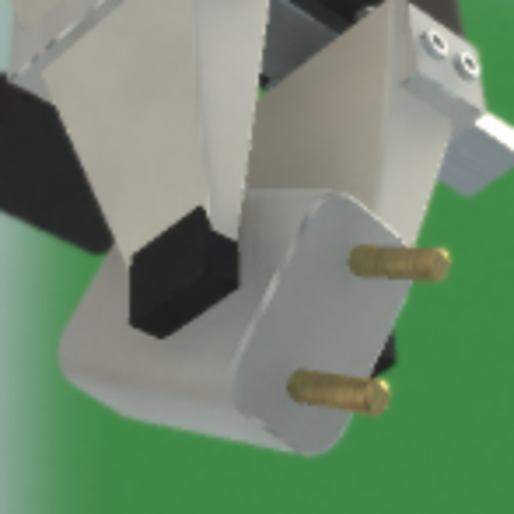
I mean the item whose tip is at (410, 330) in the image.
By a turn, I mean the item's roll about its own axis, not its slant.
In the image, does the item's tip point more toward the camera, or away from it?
toward

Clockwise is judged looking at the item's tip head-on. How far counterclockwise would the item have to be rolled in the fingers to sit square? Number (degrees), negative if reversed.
+9

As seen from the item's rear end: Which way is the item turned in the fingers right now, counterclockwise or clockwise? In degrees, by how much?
counterclockwise, 9 degrees

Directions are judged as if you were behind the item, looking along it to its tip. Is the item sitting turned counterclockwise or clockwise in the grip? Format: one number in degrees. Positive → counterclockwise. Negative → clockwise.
+9
